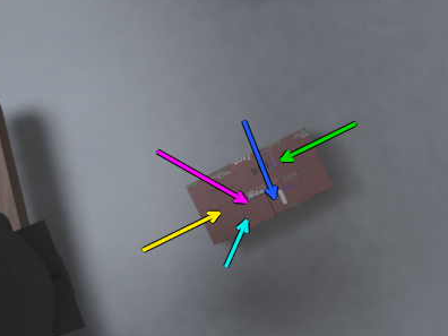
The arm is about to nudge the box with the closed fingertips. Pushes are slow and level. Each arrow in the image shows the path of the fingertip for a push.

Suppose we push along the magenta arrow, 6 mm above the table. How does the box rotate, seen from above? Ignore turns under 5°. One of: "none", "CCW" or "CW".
CCW
